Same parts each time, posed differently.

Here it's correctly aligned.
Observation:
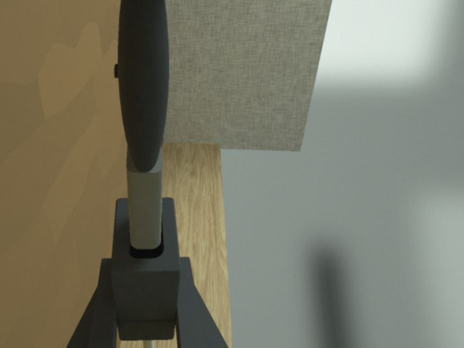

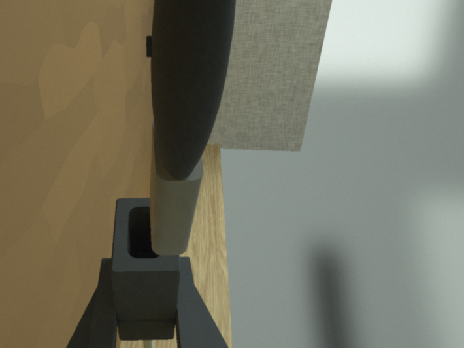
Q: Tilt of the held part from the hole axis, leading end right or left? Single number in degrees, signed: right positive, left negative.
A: -1
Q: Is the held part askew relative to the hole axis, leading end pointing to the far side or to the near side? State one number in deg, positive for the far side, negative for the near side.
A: +8
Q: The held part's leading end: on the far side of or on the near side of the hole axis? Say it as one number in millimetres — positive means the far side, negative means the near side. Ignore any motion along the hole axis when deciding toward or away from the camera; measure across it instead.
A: -6.9

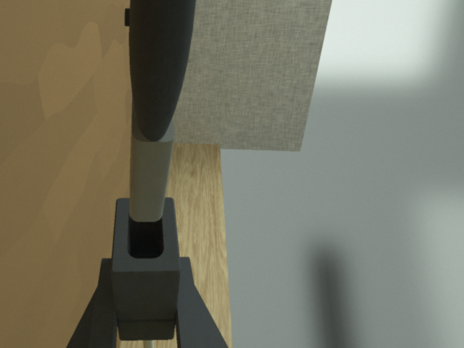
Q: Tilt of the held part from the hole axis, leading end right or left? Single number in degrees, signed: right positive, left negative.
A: -3
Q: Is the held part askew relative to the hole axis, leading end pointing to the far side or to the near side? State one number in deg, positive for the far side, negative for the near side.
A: +7
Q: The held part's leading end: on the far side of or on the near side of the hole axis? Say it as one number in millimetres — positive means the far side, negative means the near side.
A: -0.3

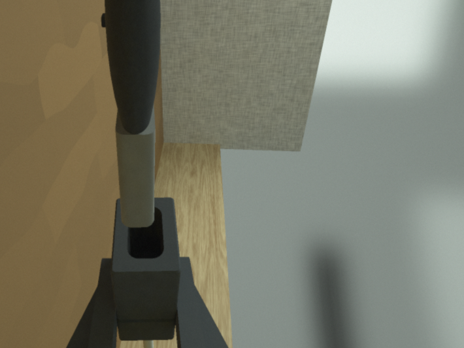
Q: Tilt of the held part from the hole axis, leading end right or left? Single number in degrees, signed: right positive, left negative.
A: 0
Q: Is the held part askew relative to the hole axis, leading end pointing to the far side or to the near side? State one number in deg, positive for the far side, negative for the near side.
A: -2
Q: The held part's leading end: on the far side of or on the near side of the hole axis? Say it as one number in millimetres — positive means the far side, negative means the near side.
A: -0.4

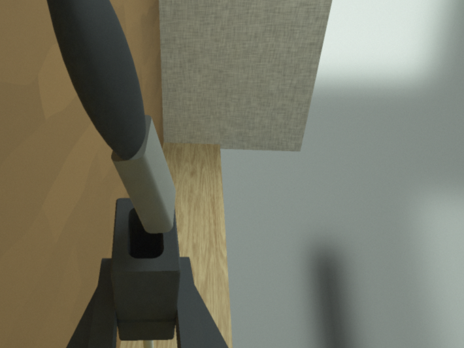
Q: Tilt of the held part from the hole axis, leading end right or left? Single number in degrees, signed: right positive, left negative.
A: +16
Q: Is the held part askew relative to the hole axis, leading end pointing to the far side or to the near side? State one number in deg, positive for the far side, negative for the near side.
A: +2
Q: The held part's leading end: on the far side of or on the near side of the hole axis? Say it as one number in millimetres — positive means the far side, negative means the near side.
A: +2.5

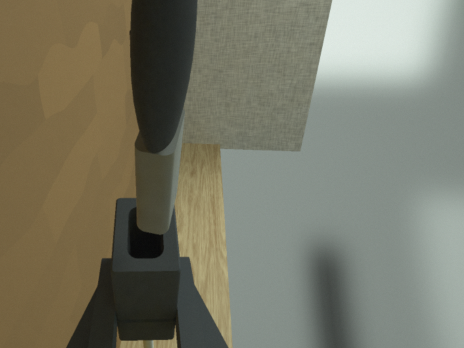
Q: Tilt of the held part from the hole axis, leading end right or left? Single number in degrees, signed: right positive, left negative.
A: 0
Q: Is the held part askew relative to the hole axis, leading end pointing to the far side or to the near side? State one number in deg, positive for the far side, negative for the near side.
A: +5
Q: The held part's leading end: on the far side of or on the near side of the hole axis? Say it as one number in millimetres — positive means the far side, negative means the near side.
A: -1.2
